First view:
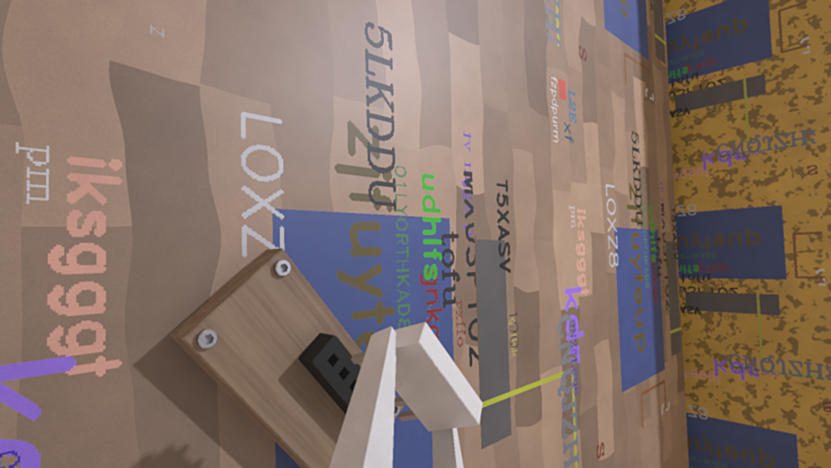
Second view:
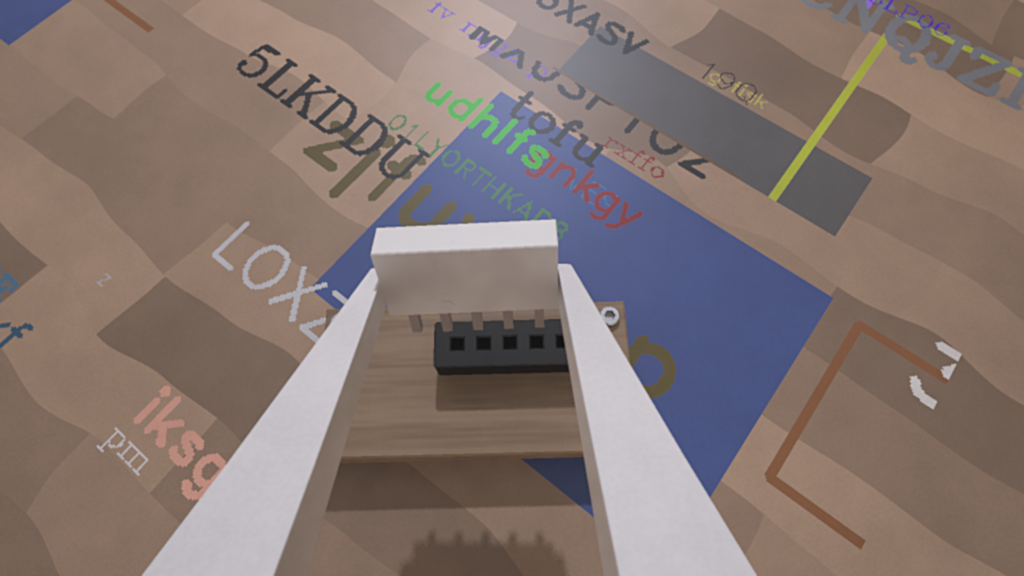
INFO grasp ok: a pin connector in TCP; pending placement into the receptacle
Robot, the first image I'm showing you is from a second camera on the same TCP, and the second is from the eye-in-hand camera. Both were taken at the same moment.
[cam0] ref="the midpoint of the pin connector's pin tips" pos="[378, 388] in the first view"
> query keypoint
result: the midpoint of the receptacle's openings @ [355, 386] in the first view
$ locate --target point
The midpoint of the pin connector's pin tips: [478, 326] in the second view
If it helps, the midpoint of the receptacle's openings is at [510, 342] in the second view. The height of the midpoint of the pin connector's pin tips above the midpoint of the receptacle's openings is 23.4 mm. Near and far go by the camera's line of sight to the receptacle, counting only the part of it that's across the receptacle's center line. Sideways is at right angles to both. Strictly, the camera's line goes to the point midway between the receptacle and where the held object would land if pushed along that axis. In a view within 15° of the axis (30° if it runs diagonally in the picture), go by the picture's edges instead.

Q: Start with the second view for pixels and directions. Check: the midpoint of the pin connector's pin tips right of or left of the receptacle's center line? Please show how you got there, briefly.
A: Leading end at [478, 326], receptacle at [510, 342]
Gap along the axis ≈ 23.4 mm
Pushed straight in, it lands at [483, 350]
Its miss has a component of 27.2 px left
Scale that way ≈ 3.33 px/mm
Offset = 27.2 / 3.33 = 8.2 mm
Answer: left
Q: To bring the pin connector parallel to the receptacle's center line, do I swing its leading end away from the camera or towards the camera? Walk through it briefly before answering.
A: Leading end at [478, 326]
30 mm back along its center line: [465, 241]
If it were straight, that would be at [468, 283]
The difference has a component of 46.4 px away from the camera
At about 4.16 px/mm, that's 46.4 / 4.16 = 11.2 mm
Its rear end leans asin(11.2 / 30) = 22° that way, so its leading end points towards the camera
Answer: away
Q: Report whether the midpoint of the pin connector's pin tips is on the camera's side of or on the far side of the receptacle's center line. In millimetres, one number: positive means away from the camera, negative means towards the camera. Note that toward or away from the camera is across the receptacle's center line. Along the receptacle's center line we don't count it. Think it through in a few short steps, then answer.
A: The second view: leading end at [478, 326], receptacle at [510, 342]
The first view: leading end at [378, 388], receptacle at [355, 386]
Let g be the gap along the axis, d the offset away from the second view's camera, and s the offset to the right in the second view
s ≈ -8.2 mm
In the second view it looks 4.6 mm out along the axis: 0.28 g + 0.96 d + 0.08 s = 4.6
In the first view it looks 8.3 mm out along the axis: 0.63 g + 0.26 d + 0.74 s = 8.3
Solving: g = 23.4 mm, d = -1.3 mm
Answer: -1.3
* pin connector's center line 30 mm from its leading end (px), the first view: [449, 375]
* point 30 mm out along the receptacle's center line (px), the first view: [404, 401]
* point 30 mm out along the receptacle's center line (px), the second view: [508, 309]
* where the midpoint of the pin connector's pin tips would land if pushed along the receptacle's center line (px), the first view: [341, 378]
